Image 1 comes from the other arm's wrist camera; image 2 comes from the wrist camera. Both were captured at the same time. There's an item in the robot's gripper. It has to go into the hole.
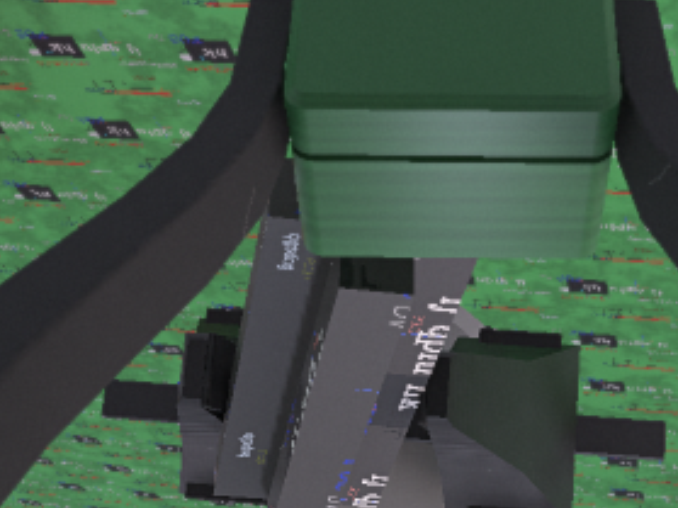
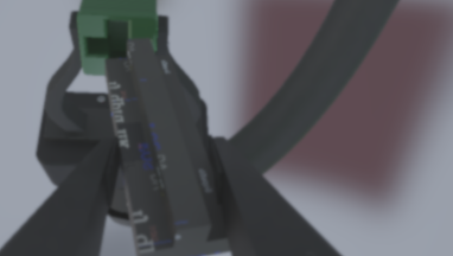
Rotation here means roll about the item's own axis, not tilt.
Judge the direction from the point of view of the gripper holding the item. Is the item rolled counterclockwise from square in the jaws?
No
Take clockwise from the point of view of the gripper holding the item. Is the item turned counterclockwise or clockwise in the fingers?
Clockwise
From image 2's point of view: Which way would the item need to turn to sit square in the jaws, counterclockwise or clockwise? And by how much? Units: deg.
5.3 deg counterclockwise
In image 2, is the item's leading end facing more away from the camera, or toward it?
Away
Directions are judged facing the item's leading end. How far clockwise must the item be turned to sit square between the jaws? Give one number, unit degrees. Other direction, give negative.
5.3
